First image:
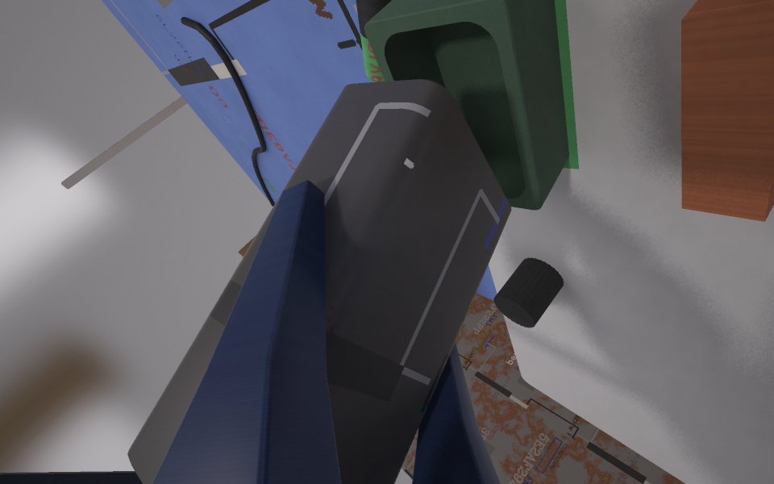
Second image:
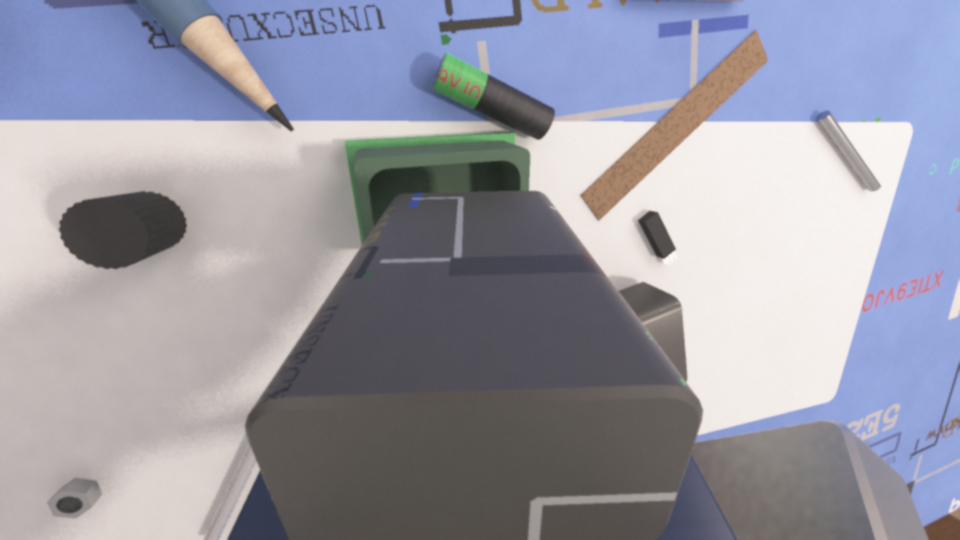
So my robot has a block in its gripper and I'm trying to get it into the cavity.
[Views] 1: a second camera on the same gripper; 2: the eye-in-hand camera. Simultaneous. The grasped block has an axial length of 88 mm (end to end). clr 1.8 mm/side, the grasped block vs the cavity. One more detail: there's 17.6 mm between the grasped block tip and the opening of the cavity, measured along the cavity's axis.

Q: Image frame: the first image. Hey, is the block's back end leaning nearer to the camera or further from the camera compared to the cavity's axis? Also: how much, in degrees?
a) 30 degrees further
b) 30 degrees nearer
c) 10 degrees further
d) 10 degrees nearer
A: c
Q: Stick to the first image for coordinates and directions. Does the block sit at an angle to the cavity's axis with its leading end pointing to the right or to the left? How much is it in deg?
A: 10 degrees left
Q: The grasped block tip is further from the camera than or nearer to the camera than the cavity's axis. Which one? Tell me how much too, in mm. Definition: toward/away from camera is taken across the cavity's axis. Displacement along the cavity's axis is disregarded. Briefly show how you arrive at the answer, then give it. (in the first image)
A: The first image: leading end at (435, 154), cavity at (457, 124)
The second image: leading end at (471, 236), cavity at (449, 210)
Let g be the gap along the axis, d the offset away from the first image's camera, and s the offset to the right in the first image
s ≈ 0.1 mm
In the first image it looks 9.2 mm out along the axis: 0.73 g + 0.68 d = 9.2
In the second image it looks 11.0 mm out along the axis: 0.35 g - 0.91 d + 0.21 s = 11.0
Solving: g = 17.6 mm, d = -5.3 mm
=> 5.3 mm nearer
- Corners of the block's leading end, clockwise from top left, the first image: (340, 84), (443, 77), (513, 212), (430, 198)
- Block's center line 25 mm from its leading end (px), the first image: (393, 237)
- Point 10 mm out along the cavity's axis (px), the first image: (440, 146)
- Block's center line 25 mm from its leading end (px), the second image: (471, 268)
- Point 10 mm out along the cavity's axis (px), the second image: (455, 219)
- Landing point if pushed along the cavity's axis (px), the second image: (459, 219)
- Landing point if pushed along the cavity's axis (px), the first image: (466, 114)
